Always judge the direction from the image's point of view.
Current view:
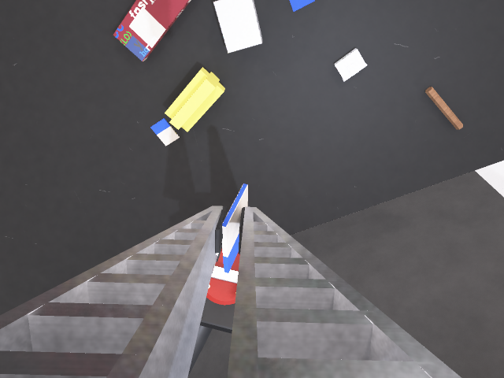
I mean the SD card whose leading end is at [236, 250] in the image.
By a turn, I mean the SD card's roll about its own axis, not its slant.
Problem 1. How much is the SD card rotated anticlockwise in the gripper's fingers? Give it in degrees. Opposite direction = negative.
-18.1
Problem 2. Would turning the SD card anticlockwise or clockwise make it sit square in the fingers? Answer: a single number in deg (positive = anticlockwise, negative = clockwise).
18.1
